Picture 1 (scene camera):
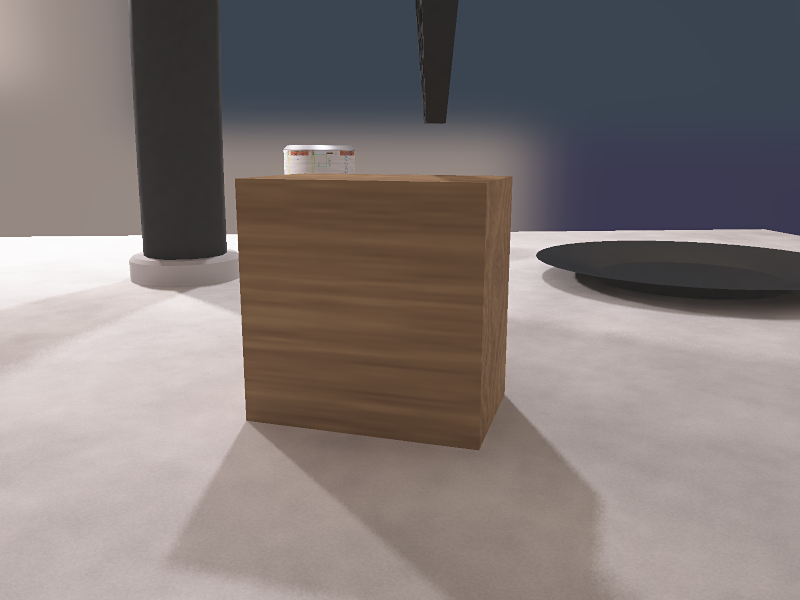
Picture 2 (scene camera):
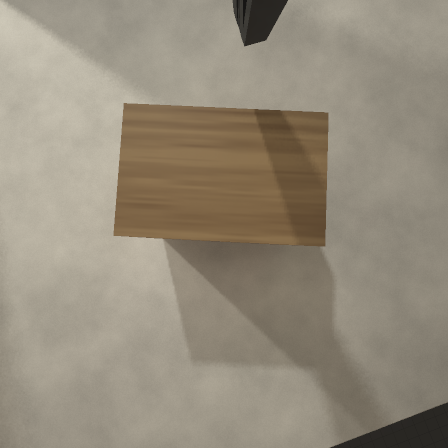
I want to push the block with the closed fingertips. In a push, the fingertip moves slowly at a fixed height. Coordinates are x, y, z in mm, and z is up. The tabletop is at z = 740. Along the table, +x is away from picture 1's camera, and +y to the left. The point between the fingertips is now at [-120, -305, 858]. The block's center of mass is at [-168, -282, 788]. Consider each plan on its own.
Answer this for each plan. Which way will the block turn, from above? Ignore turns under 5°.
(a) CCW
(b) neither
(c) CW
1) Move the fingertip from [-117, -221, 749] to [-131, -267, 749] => c
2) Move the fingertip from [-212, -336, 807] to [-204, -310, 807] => c
